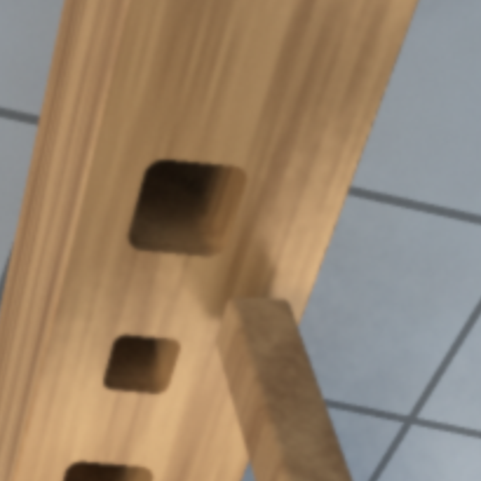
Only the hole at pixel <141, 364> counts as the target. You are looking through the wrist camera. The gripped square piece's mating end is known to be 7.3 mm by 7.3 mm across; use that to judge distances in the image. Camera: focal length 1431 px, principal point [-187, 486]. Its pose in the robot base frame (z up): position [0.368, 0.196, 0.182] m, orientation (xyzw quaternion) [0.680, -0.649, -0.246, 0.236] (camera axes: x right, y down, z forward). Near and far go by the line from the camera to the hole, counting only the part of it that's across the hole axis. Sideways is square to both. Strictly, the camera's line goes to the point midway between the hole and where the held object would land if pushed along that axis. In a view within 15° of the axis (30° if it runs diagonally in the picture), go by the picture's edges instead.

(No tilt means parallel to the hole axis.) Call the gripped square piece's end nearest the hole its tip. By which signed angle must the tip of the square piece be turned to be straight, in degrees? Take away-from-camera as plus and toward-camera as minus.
+3°
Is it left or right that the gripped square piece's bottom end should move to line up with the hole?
left
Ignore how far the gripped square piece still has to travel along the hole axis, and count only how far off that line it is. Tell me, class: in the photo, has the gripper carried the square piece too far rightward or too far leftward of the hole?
It has carried it too far rightward.
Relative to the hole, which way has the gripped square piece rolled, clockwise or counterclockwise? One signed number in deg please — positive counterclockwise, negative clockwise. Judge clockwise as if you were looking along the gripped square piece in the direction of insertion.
3
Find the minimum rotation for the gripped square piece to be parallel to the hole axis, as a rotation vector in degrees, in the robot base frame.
[0, 3, 0]
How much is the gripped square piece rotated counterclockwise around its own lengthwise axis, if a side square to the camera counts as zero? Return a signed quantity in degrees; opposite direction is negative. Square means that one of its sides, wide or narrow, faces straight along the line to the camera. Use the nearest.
-27
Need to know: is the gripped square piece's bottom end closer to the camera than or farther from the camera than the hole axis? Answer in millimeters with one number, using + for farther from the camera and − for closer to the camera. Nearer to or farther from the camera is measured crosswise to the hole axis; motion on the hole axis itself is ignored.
-3.6
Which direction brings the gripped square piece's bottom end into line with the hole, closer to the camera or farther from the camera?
farther
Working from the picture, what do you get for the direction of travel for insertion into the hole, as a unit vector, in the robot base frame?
[0.00, 0.00, -1.00]
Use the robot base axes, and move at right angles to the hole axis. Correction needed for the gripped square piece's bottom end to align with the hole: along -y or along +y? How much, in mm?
10.8 mm +y
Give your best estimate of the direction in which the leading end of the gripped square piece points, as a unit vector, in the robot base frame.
[0.06, 0.00, -1.00]
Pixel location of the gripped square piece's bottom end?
[251, 321]
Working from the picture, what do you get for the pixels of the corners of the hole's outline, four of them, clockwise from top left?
[115, 333], [183, 339], [166, 395], [100, 389]
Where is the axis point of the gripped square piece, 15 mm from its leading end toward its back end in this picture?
[277, 403]
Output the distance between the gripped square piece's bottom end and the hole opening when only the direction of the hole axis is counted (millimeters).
3.5
